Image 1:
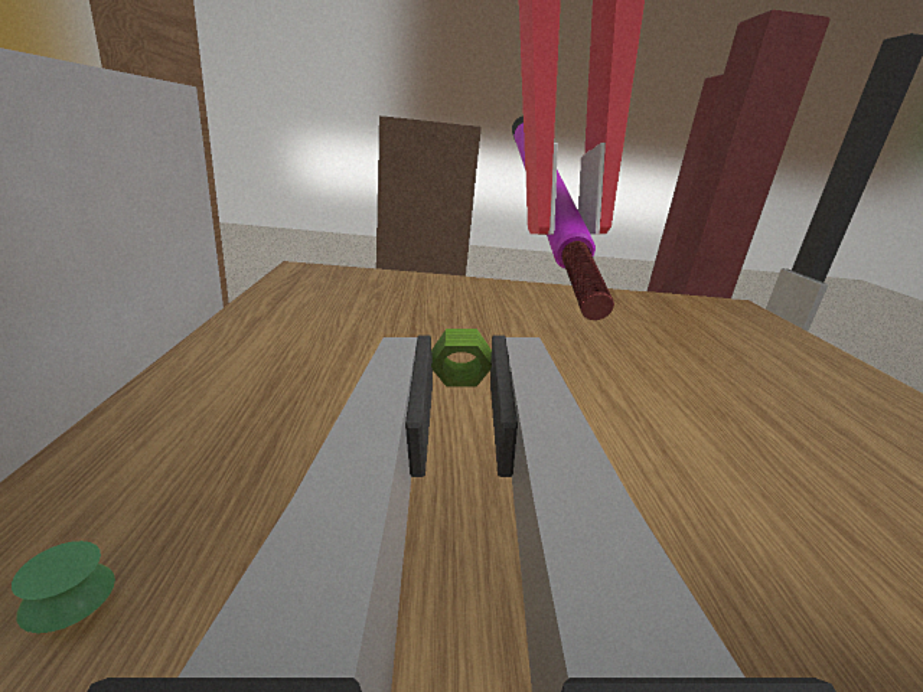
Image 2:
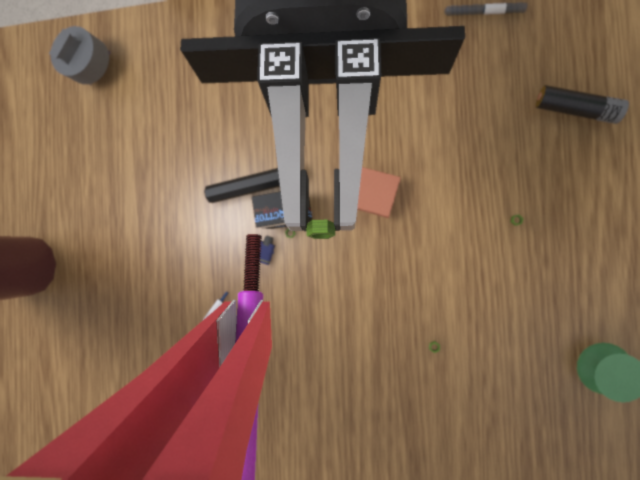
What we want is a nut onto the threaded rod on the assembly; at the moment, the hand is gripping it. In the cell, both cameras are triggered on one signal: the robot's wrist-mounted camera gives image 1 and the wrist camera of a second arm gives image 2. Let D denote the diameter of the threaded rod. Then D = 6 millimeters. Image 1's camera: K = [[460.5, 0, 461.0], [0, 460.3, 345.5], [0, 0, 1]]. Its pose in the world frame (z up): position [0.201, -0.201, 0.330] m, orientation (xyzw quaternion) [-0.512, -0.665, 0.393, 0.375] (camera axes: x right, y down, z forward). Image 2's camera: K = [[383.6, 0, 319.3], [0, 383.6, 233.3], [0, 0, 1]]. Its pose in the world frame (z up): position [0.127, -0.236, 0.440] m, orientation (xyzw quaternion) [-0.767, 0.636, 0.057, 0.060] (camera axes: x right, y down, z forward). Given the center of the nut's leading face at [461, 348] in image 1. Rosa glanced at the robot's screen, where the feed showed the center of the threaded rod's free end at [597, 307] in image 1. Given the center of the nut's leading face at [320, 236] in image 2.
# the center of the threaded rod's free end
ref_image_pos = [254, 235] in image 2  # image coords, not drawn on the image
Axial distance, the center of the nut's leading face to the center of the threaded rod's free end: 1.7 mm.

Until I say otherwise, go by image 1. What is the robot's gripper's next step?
Shift the nut 25.3 mm right and 2.1 mm to the near side. Then slide it straight on.
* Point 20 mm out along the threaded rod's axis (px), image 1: [630, 386]
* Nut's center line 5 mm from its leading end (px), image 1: [461, 366]
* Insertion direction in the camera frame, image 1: [0.00, -0.62, 0.78]
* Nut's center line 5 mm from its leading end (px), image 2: [320, 223]
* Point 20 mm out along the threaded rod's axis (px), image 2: [256, 185]
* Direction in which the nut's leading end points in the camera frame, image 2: [-0.01, 0.96, -0.27]
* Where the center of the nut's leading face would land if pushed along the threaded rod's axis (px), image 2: [320, 240]
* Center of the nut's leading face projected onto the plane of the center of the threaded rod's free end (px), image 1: [461, 343]
